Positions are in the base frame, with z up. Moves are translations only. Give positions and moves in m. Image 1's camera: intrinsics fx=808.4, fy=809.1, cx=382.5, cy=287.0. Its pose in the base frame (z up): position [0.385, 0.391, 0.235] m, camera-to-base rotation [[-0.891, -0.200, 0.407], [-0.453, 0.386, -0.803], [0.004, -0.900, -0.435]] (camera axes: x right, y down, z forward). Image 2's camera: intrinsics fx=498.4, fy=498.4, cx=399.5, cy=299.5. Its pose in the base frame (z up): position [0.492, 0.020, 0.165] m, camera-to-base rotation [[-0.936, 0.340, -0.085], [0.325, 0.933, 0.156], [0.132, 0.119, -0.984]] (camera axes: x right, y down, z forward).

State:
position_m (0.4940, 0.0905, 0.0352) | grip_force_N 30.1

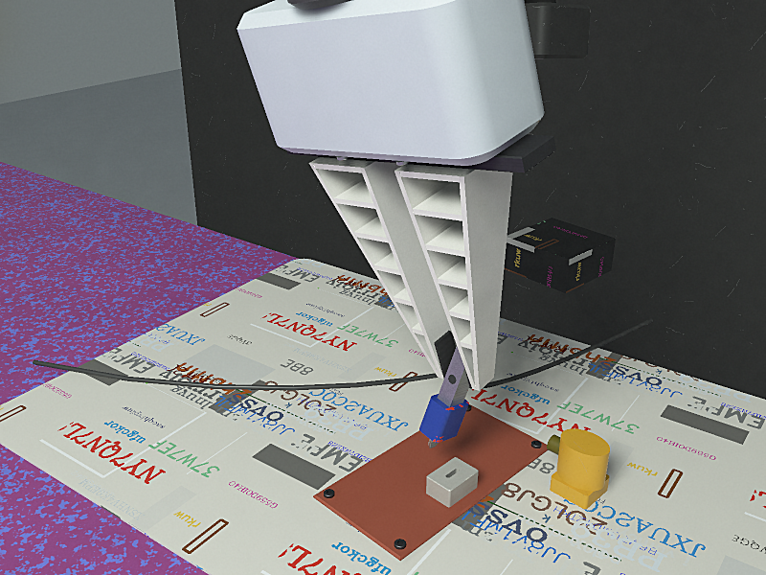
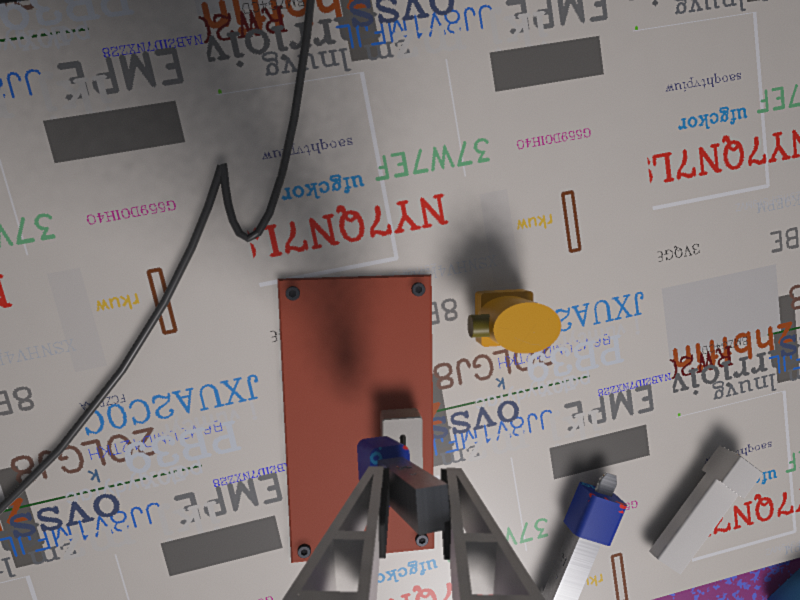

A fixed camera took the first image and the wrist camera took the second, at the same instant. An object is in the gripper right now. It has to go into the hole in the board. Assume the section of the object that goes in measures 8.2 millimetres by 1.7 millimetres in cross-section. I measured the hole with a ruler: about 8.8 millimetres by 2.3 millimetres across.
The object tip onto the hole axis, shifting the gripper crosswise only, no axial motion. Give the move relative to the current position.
(-0.0124, 0.0037, 0.0000)
